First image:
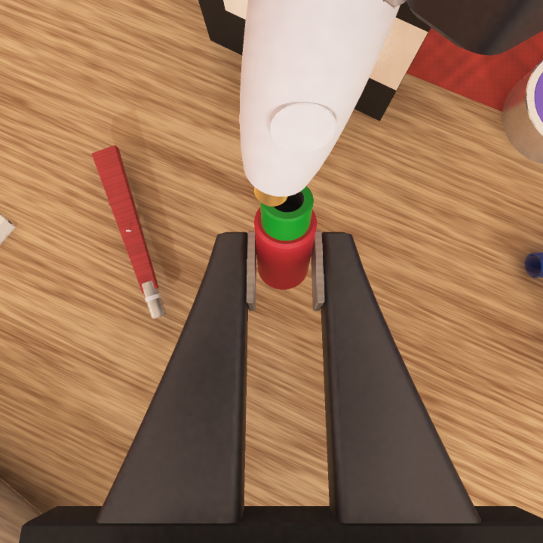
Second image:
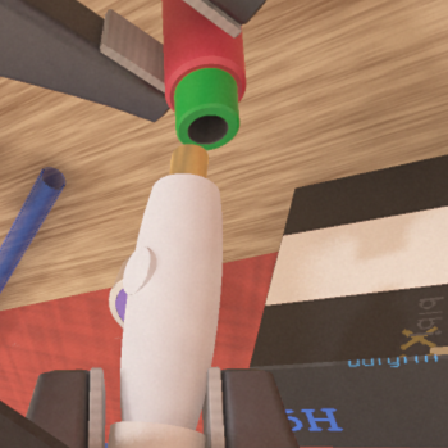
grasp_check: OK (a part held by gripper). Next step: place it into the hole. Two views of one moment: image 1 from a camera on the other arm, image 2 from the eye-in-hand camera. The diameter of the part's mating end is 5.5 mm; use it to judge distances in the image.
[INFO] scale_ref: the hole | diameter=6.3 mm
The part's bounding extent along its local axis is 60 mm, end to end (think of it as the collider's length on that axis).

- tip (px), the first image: (270, 192)
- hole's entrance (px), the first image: (287, 198)
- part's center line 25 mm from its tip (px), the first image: (311, 43)
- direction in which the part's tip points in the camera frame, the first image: [-0.16, 0.38, 0.91]
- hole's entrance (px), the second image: (207, 130)
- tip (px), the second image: (190, 155)
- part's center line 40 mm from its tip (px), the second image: (159, 419)
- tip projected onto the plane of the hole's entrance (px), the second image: (187, 101)
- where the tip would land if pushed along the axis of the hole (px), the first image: (271, 226)
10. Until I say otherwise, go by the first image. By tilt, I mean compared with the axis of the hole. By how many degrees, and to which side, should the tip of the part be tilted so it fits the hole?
9° to the right
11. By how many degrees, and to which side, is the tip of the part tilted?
9° to the left
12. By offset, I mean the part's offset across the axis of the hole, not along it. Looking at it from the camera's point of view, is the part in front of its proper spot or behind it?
front
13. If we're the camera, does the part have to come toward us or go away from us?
away from us
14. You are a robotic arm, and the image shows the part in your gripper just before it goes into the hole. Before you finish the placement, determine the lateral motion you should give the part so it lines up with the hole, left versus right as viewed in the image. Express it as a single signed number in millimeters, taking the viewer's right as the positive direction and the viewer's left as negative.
+2.8 mm
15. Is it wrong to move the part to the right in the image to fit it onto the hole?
No
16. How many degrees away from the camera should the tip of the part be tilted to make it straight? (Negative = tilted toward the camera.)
-3°
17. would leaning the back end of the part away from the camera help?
yes
